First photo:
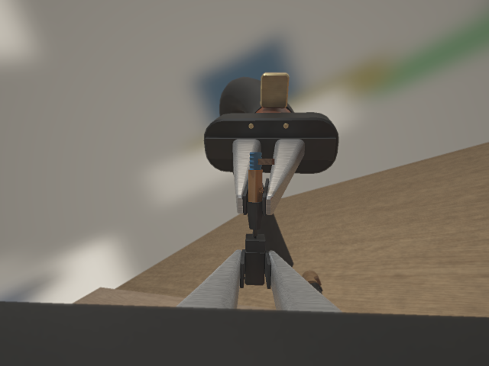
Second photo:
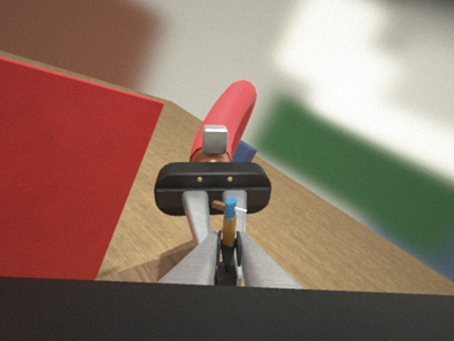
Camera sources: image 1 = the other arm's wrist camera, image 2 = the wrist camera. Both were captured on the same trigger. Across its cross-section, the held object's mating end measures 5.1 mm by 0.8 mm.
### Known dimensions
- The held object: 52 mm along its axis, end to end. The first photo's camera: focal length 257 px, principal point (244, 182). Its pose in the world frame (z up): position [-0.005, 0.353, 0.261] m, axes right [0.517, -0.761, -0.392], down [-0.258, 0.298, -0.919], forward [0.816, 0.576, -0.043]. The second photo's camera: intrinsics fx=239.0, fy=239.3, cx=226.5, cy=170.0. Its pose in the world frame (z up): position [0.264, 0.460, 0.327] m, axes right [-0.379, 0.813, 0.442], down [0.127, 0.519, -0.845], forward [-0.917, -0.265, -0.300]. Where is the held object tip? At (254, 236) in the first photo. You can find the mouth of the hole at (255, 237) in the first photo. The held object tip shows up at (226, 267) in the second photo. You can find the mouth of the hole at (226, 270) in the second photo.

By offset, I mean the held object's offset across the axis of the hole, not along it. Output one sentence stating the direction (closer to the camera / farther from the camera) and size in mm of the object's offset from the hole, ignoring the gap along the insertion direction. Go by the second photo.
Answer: The object is 2 mm farther from the camera.

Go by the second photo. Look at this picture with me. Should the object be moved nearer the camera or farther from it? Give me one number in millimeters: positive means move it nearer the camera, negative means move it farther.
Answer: +2 mm

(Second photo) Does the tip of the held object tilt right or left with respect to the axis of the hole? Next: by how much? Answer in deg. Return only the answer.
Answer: 0 deg

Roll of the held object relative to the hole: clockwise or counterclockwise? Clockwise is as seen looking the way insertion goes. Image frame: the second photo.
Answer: clockwise

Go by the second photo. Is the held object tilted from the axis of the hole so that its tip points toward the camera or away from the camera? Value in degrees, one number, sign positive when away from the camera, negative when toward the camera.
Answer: -1

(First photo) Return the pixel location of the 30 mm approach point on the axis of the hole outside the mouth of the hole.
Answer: (256, 190)

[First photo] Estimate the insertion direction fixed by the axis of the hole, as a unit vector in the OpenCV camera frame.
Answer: [-0.02, 1.00, 0.07]

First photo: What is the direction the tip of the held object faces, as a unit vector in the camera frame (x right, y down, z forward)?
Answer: [-0.01, 1.00, 0.07]

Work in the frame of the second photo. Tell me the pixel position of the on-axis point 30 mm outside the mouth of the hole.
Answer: (228, 234)

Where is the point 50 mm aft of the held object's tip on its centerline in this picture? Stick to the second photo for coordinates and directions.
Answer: (230, 203)

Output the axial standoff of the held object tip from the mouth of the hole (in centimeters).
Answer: 0.1 cm

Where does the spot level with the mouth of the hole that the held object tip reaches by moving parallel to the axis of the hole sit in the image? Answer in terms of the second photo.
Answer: (226, 268)

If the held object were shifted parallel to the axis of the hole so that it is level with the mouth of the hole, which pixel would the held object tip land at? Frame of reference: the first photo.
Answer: (254, 237)
